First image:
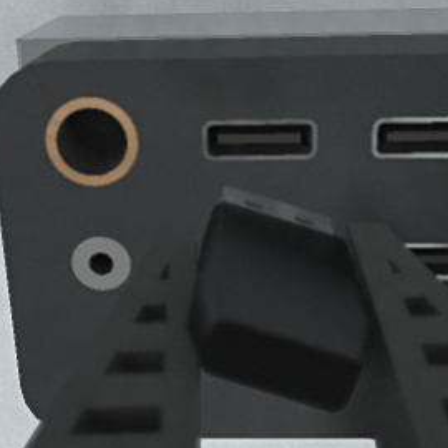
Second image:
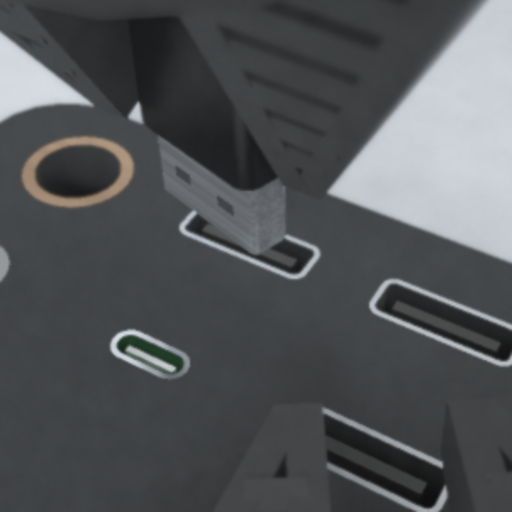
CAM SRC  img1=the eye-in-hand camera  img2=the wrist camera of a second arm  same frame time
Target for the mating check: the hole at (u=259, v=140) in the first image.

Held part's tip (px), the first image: x=272, y=215
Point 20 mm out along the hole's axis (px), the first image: x=266, y=183
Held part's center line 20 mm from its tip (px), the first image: x=275, y=280
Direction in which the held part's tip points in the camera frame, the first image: [0.08, -0.29, 0.95]
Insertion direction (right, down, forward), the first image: [0.03, -0.29, 0.96]
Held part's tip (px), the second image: x=223, y=212
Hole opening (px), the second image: x=248, y=240
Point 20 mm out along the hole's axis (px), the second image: x=249, y=116
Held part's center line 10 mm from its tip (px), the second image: x=218, y=142
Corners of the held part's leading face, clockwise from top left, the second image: x=161, y=188, x=194, y=170, x=289, y=237, x=255, y=258
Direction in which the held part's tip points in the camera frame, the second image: [0.01, 0.72, 0.69]
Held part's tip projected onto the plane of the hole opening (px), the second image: x=225, y=283
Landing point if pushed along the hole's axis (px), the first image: x=267, y=186
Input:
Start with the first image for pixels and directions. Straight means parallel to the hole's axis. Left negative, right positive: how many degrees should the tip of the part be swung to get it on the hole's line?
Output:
-3°
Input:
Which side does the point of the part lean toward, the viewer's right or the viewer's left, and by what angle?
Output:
The viewer's right, 3°
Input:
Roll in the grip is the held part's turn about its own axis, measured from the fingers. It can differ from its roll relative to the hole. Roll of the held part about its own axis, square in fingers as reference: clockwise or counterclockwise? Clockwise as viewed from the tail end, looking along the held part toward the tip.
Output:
Clockwise
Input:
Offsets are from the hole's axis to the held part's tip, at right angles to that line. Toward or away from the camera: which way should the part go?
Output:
Toward the camera
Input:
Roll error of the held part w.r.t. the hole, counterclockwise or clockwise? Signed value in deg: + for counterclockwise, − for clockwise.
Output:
-18
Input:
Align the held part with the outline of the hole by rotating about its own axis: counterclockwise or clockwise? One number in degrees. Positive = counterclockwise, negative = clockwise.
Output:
18
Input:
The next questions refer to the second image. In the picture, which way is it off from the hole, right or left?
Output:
left
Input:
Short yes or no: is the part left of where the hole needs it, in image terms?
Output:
Yes
